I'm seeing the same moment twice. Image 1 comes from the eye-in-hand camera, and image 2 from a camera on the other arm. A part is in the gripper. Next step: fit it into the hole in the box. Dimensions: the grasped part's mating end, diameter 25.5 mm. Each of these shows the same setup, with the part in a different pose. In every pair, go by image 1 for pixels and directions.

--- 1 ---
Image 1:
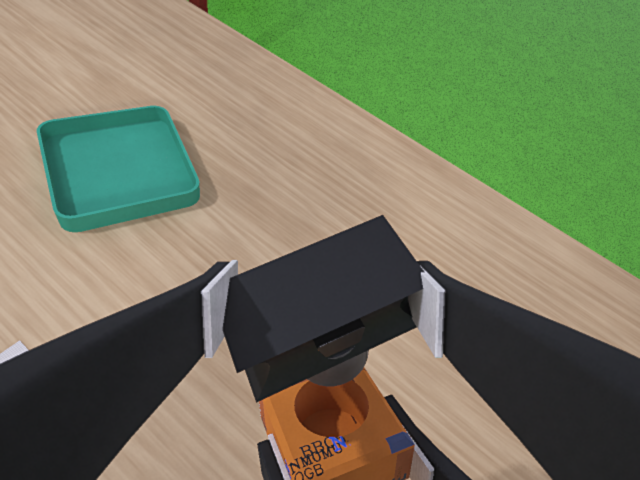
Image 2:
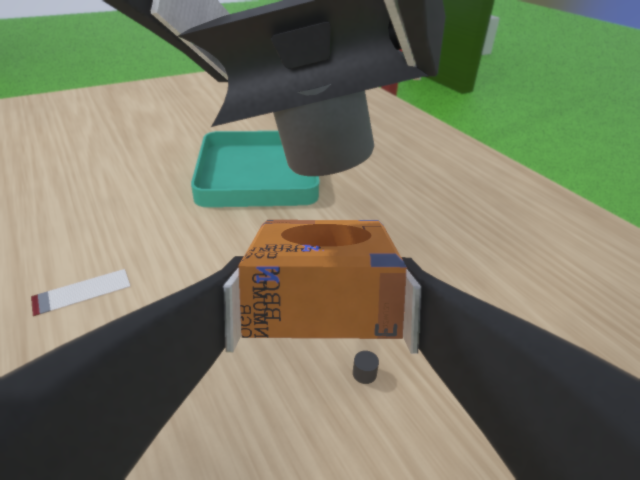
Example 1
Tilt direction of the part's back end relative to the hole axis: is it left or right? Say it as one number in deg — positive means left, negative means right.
5
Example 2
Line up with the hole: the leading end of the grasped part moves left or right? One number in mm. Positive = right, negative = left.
0
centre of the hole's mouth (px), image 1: (331,403)
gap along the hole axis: 22 mm

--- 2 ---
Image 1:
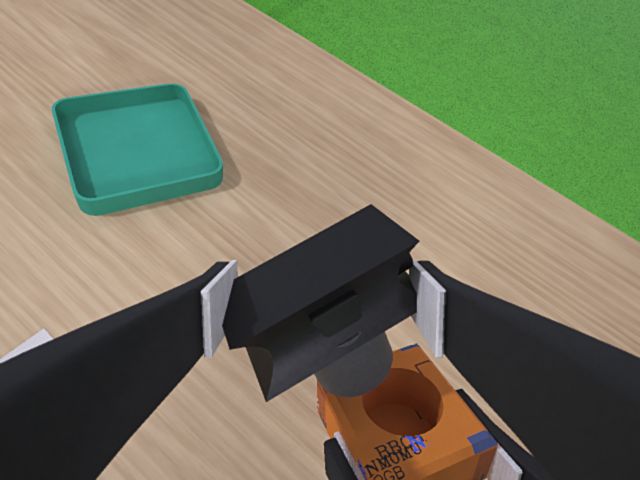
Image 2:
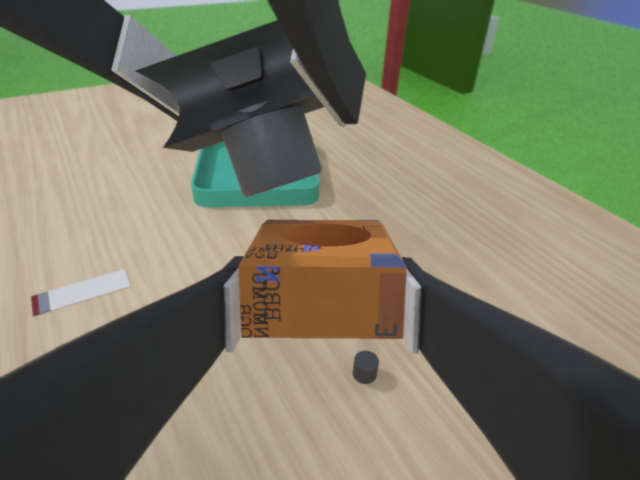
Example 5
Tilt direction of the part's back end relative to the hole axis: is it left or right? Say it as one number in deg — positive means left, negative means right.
19
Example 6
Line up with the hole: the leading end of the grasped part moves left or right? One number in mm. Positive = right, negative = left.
16
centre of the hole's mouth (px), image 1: (402,399)
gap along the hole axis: 13 mm

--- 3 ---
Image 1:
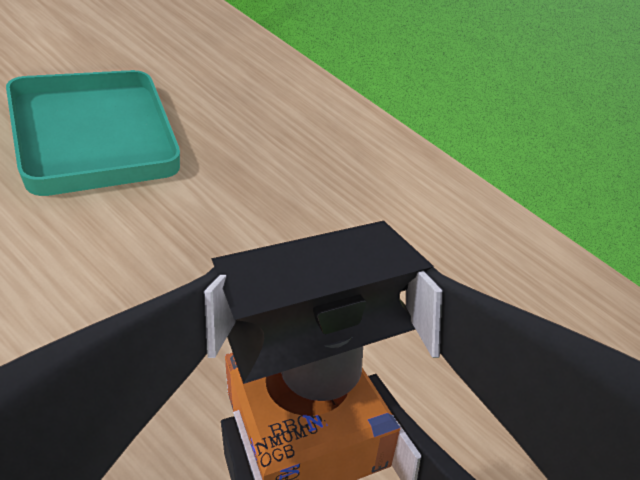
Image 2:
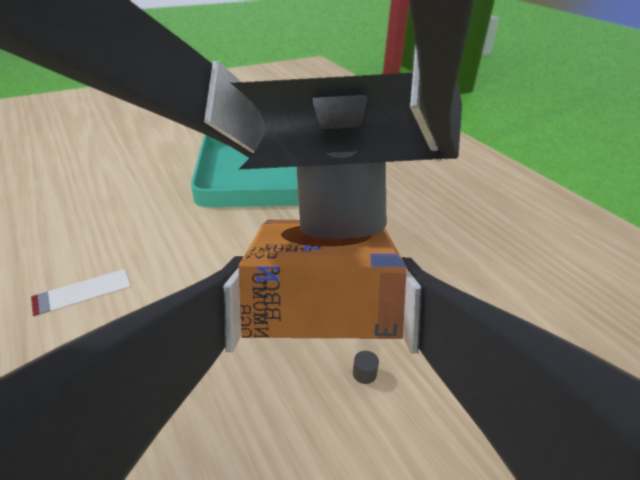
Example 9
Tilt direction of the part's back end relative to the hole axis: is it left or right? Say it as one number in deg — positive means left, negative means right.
4
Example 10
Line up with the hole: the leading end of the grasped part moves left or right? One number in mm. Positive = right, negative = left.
-4
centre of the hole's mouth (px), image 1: (308,379)
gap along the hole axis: 1 mm

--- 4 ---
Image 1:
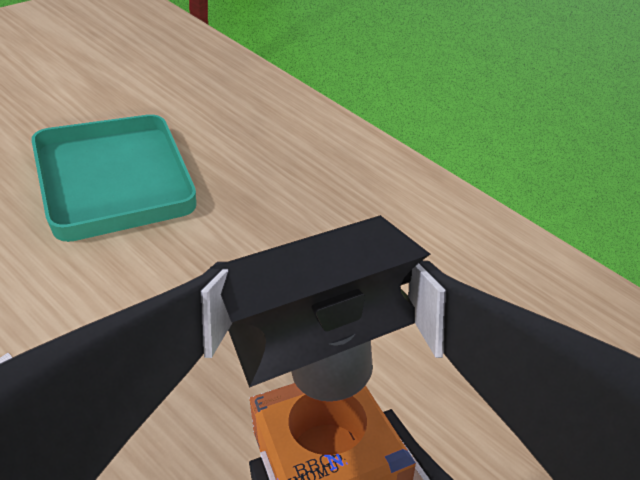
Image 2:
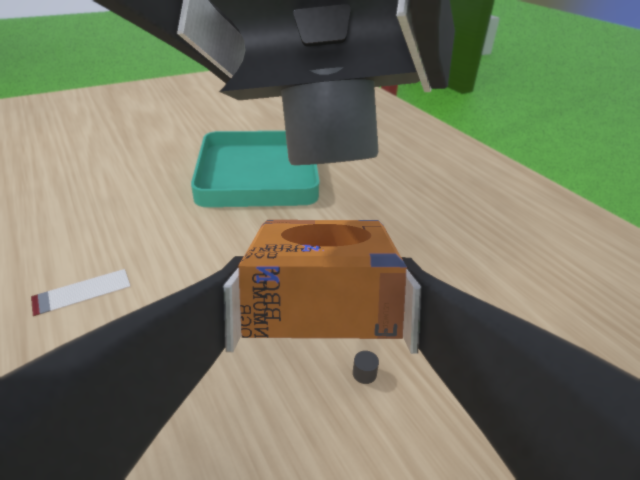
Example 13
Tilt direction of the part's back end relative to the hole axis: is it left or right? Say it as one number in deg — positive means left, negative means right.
6
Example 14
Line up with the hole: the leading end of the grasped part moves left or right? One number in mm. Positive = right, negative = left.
-1
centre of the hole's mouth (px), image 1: (327,419)
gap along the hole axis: 21 mm
